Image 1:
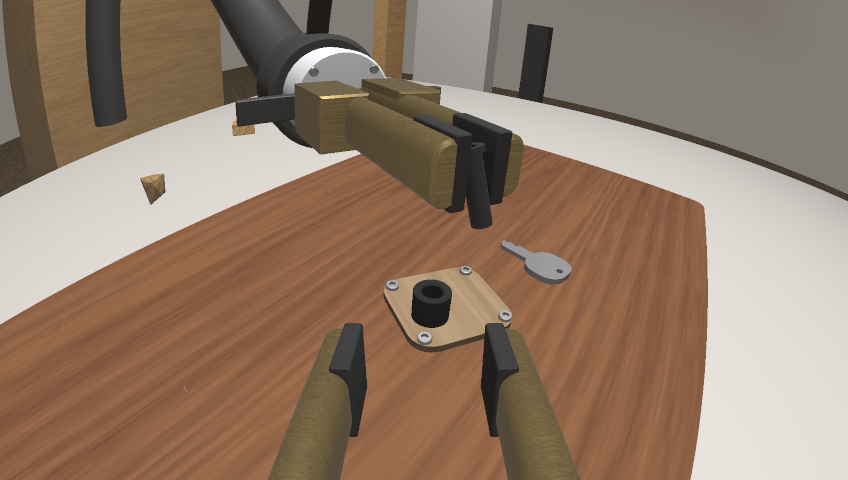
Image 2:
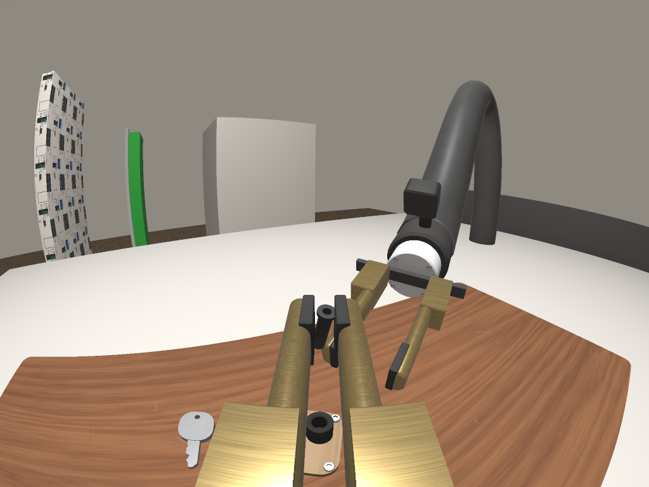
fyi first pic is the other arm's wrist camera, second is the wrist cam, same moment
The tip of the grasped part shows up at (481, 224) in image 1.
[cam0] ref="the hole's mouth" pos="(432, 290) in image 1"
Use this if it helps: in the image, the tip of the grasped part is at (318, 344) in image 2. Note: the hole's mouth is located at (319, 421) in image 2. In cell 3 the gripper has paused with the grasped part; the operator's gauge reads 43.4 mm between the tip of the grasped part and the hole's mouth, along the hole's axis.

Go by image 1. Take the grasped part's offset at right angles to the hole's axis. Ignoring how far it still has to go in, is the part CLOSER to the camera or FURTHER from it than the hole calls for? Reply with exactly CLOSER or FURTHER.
CLOSER
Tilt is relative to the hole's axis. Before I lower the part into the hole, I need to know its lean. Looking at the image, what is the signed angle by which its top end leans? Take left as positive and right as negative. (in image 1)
16°
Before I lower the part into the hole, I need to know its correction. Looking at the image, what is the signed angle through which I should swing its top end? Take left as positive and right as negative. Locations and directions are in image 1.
-16°
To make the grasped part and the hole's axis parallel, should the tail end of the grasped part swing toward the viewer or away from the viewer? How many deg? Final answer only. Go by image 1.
5 deg toward
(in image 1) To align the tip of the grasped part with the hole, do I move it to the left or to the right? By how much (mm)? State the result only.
15 mm left
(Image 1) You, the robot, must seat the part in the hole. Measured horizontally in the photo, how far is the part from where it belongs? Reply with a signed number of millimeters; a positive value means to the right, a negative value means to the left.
+15 mm
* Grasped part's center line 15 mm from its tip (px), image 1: (474, 181)
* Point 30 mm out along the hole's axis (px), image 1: (439, 228)
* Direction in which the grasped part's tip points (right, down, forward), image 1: [0.19, 0.90, 0.39]
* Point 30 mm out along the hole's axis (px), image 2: (319, 389)
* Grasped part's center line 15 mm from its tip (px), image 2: (323, 327)
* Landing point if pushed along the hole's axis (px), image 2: (318, 394)
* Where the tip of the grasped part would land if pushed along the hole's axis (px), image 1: (465, 322)
